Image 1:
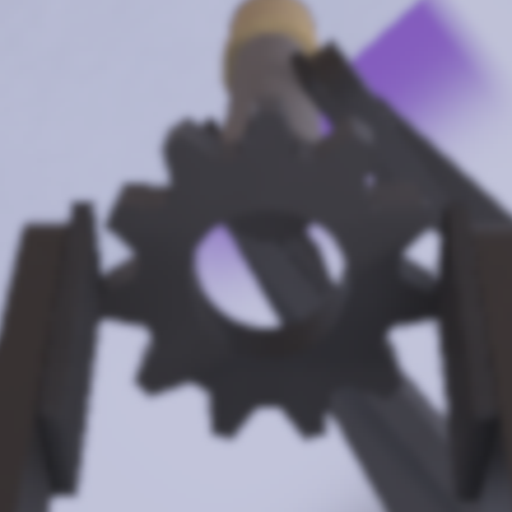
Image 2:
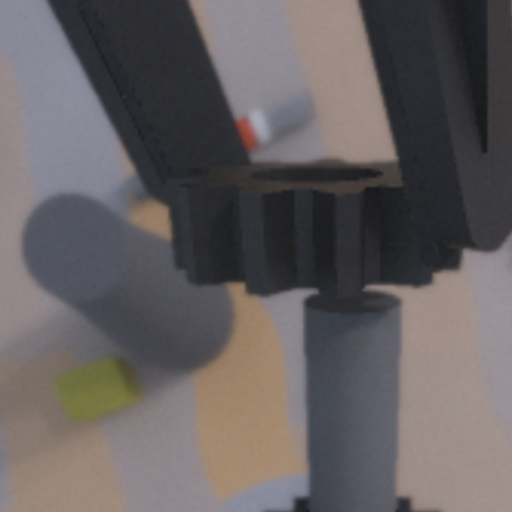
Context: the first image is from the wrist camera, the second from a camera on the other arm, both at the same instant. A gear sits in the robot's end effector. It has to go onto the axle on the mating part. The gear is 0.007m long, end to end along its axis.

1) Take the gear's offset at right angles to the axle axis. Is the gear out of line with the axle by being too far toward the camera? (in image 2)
Yes
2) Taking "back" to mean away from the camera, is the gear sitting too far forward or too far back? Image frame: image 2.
too far forward
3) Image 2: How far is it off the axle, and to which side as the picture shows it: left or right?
3.1 mm to the left
